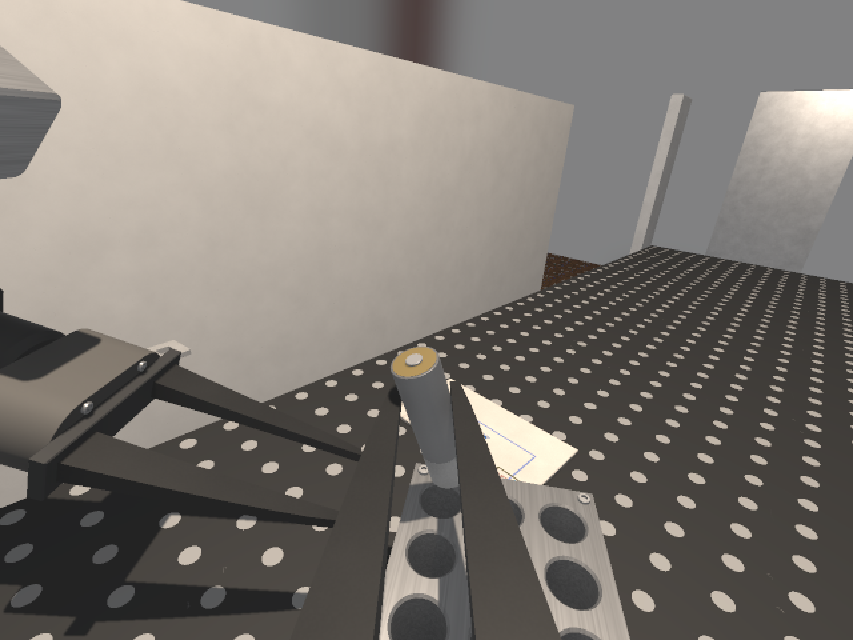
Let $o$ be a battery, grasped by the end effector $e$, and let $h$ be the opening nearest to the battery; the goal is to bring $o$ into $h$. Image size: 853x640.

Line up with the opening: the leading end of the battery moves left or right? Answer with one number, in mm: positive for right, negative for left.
-3
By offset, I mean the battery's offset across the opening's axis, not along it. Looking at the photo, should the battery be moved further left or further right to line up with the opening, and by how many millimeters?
Further left, 3 mm
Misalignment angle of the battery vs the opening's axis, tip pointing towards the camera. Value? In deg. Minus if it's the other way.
-11
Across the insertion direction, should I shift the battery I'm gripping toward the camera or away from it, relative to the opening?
I should shift it toward the camera.
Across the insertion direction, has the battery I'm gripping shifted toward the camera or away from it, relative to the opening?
It has shifted away from the camera.
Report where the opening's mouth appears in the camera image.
(441,499)
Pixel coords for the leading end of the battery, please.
(450,470)
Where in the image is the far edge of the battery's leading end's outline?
(451,453)
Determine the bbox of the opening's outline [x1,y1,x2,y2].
[420, 483, 462, 516]
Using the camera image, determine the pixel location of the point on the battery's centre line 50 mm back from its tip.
(426,396)
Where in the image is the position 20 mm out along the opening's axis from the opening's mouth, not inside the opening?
(444,469)
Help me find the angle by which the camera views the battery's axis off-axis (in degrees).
39°
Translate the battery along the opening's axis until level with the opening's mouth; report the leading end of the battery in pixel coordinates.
(447,496)
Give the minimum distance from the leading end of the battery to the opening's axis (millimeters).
4 mm
